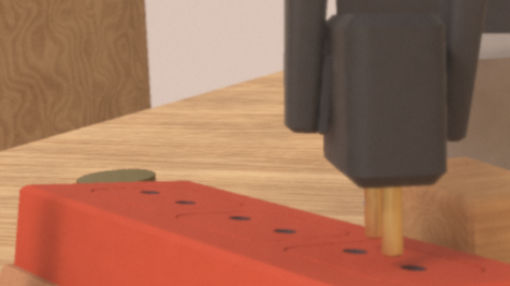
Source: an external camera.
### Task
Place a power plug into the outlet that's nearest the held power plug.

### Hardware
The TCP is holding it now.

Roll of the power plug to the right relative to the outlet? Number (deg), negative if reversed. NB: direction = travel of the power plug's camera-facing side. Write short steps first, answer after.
Across its tip, its midline runs from (373, 246) to (393, 245)
Matched to the outlet, that would run from (375, 247) to (390, 244)
So it's rolled about 29° to the left
So: -29
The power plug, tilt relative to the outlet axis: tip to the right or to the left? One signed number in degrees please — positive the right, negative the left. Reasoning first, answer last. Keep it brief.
Tip at (383, 246)
30 mm back along its center line: (380, 104)
If it were straight, that would be at (393, 104)
The difference has a component of 13.1 px to the left
At about 4.76 px/mm, that's 13.1 / 4.76 = 2.8 mm
Its rear end leans asin(2.8 / 30) = 5° that way, so its tip points to the right
So: 5
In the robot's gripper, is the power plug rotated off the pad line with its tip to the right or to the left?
right
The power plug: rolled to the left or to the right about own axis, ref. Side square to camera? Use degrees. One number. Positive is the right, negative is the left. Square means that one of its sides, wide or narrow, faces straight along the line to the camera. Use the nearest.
11
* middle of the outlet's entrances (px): (383, 259)
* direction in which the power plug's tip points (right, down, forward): [0.02, 1.00, 0.03]
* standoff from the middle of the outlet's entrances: 2.7 mm
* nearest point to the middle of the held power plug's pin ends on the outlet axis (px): (384, 246)
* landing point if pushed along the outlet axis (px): (382, 259)
